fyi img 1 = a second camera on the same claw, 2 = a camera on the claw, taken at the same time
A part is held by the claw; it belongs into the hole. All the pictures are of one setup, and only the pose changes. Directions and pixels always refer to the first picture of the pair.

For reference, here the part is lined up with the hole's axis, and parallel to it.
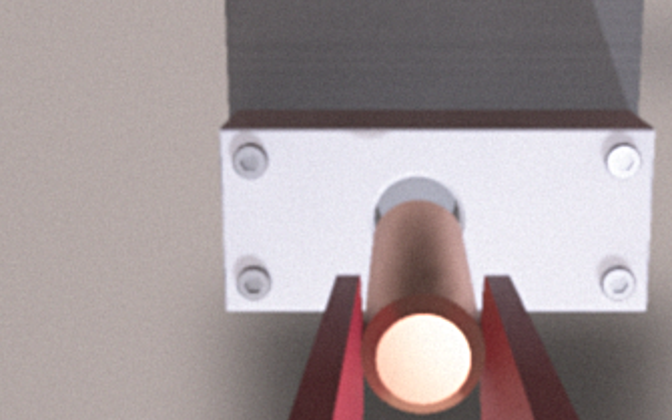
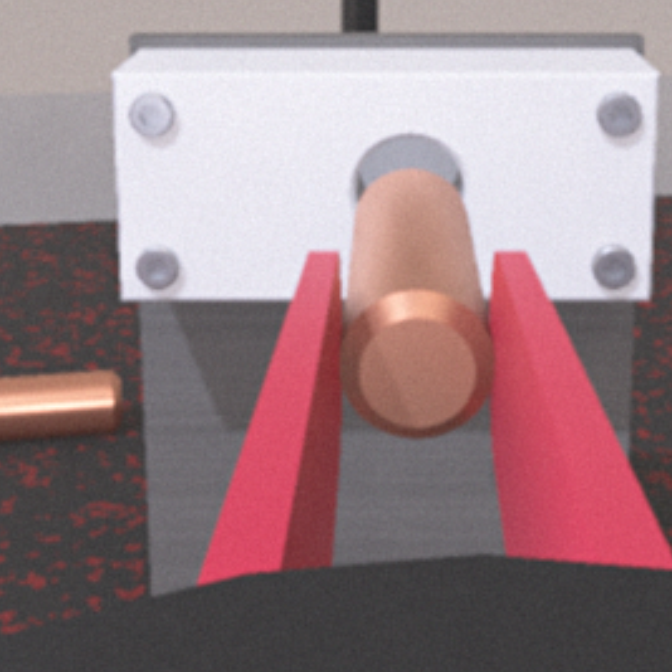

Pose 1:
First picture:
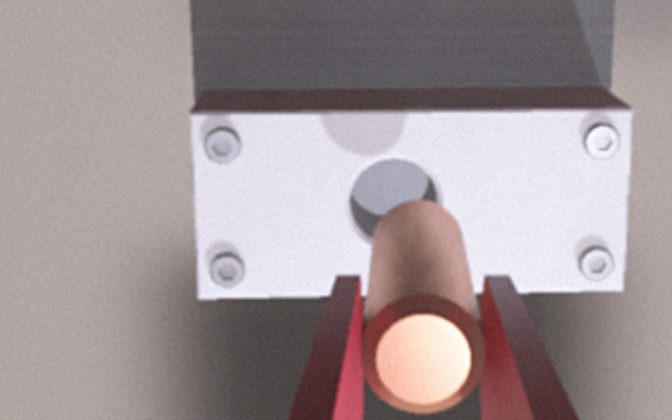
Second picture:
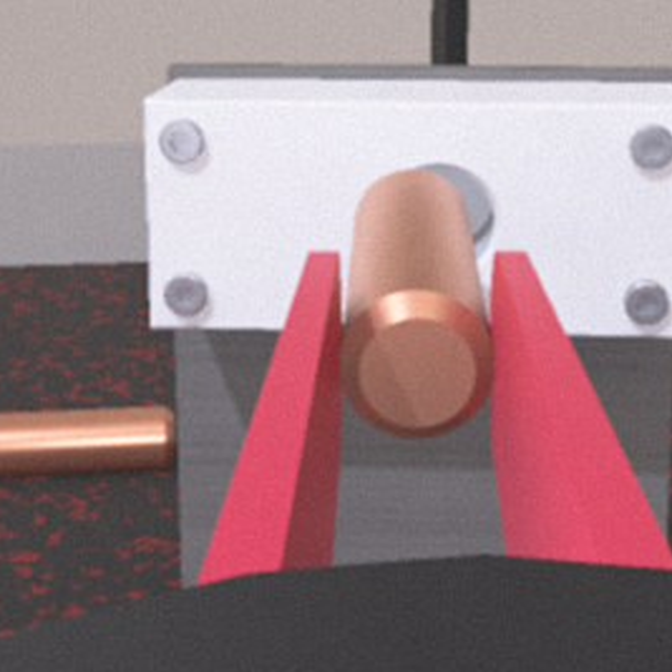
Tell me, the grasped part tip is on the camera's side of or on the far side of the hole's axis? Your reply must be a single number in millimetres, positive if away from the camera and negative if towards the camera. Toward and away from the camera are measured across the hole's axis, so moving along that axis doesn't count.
3.9
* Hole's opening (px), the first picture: [393, 202]
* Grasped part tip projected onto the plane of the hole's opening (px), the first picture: [412, 220]
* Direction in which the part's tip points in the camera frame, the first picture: [0.00, -0.23, 0.97]

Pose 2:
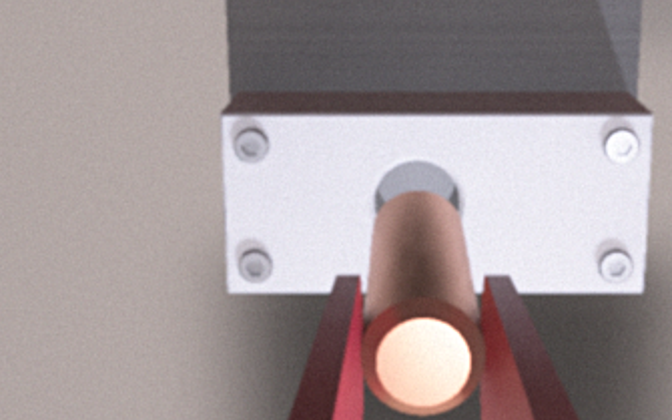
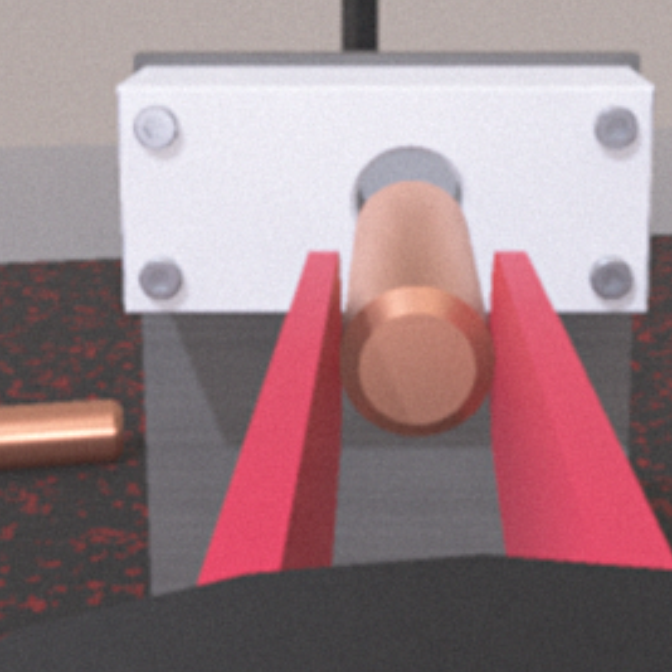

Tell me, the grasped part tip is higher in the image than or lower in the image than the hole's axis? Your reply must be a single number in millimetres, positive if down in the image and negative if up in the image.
0.0
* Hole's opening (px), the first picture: [416, 203]
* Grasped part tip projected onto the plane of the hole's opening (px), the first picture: [416, 203]
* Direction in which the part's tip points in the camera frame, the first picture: [0.00, -0.27, 0.96]
